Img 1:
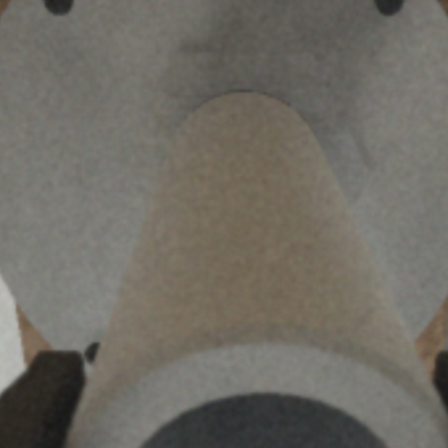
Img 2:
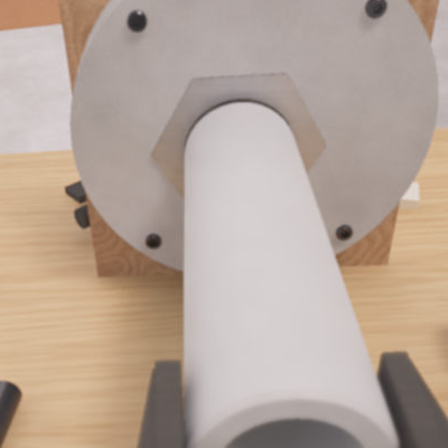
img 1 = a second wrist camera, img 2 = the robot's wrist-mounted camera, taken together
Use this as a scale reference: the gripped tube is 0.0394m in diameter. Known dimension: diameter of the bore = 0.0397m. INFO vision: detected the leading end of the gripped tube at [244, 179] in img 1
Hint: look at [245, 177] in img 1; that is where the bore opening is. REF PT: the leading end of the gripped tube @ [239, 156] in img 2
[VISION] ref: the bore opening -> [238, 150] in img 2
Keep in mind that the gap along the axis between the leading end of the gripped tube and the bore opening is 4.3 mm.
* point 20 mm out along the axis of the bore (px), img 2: [244, 178]
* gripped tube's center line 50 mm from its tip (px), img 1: [248, 240]

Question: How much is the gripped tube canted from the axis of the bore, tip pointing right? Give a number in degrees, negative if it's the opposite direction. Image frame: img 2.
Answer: +1
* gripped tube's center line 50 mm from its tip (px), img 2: [251, 227]
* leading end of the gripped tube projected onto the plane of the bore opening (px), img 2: [238, 150]

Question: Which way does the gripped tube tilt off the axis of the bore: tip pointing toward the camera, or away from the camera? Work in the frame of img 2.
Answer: away
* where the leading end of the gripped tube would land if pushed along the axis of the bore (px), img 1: [245, 176]
